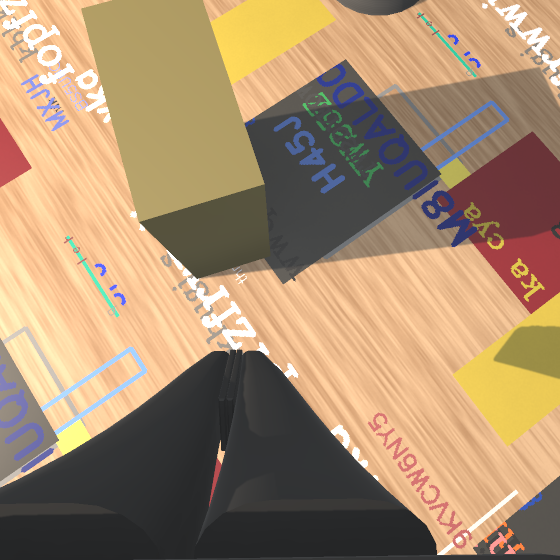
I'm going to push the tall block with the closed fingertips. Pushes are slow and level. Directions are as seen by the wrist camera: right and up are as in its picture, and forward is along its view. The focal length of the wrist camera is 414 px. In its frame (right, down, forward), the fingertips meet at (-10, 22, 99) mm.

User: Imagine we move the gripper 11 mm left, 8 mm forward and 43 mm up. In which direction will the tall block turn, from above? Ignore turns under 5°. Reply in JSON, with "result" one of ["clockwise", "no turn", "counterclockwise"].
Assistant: {"result": "no turn"}
